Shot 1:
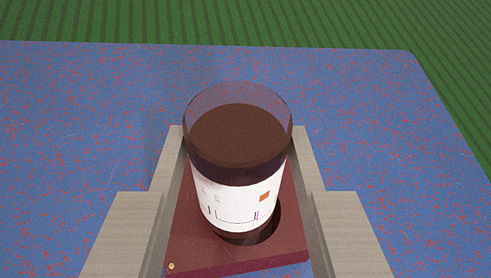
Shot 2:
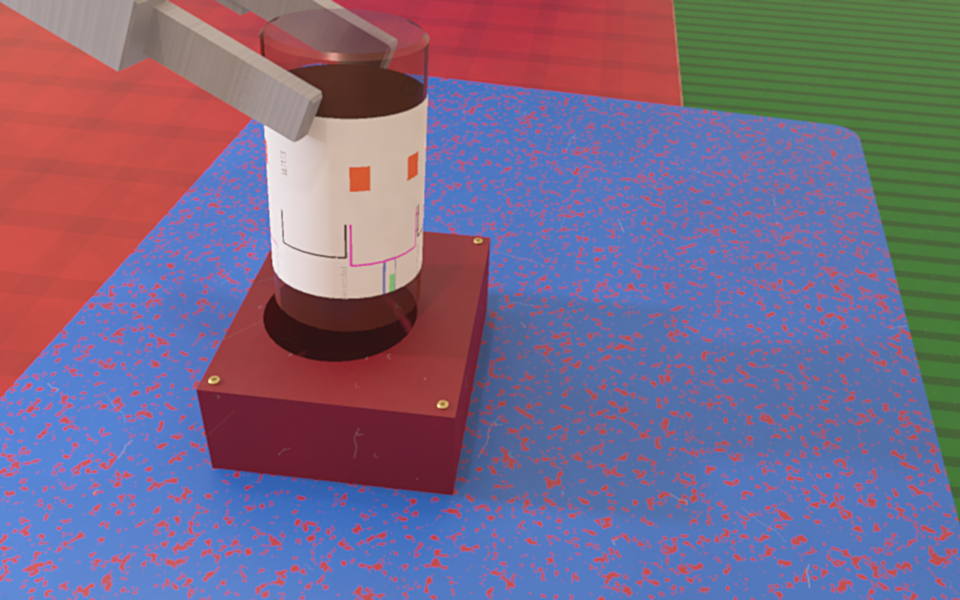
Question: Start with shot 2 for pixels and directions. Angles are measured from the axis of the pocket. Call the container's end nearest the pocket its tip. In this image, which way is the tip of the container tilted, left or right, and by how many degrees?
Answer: Left, 2.6 degrees

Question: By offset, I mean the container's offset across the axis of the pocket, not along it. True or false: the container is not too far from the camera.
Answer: False

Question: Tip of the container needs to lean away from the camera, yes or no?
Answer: Yes

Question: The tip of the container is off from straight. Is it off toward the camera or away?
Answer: toward

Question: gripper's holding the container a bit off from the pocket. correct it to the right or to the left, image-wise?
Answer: to the left

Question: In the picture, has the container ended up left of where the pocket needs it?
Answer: No
